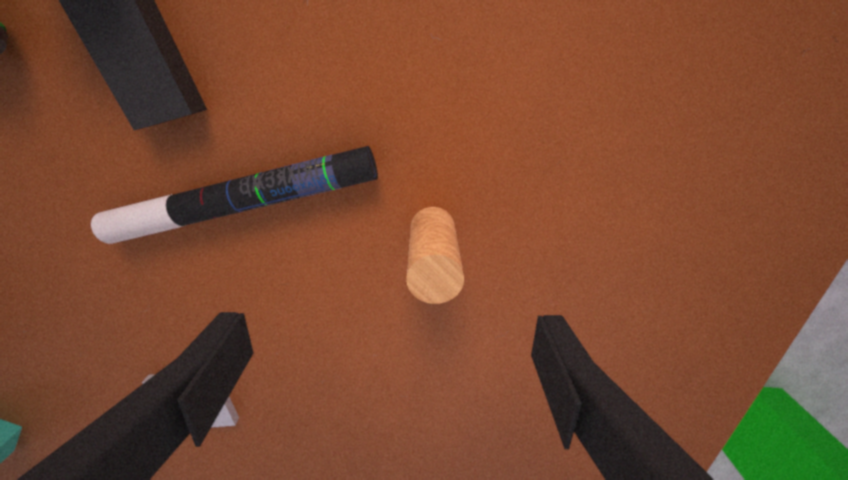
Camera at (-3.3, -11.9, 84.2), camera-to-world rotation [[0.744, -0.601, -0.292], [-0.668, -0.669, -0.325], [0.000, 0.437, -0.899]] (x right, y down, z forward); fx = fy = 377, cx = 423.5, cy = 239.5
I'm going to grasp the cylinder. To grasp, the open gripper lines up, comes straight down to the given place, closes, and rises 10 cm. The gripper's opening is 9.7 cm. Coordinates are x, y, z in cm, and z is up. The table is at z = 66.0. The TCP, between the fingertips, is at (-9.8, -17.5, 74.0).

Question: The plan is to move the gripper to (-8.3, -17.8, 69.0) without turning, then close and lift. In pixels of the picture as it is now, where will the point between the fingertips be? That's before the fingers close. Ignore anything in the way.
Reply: (429, 247)

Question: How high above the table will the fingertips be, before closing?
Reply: 3.0 cm

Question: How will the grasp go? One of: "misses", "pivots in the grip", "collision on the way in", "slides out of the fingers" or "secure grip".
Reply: secure grip

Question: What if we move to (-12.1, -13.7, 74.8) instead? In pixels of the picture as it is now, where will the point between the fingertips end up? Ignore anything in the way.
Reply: (251, 318)

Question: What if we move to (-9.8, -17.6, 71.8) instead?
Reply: (398, 298)
